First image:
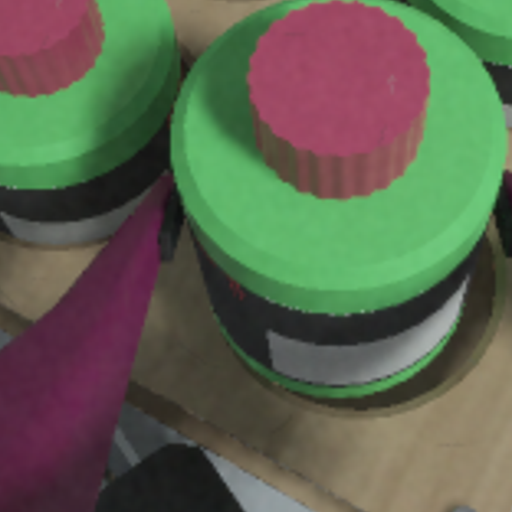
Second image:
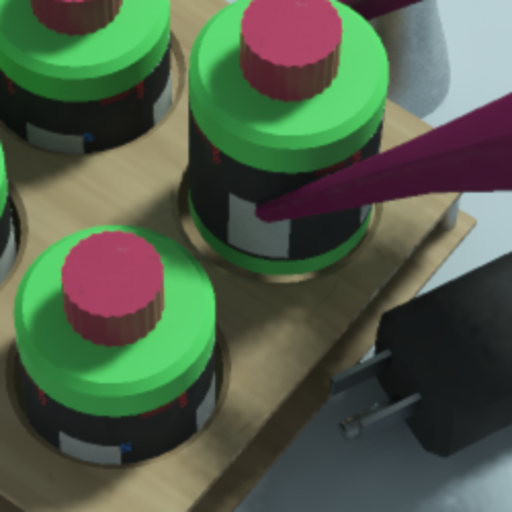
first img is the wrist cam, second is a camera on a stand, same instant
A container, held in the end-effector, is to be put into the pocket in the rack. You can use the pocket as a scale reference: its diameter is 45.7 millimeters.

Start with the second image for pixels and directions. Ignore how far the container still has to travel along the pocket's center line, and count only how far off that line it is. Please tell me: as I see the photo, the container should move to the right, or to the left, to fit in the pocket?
To the left
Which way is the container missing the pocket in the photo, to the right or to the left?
It's missing it to the right.
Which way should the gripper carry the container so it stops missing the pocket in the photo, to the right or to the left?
It should carry it to the left.
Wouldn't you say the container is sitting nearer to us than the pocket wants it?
Yes
